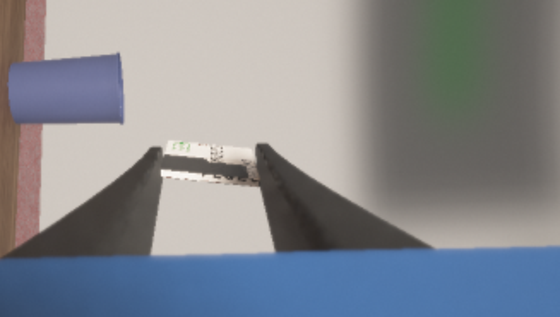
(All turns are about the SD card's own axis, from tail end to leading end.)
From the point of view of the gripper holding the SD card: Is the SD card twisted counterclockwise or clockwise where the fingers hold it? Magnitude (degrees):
Clockwise, 8°
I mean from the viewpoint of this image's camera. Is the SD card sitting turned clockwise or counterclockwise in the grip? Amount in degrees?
Clockwise, 8°
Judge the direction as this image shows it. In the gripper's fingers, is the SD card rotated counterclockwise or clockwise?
Clockwise
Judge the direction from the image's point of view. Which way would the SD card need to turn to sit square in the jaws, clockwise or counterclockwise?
Counterclockwise
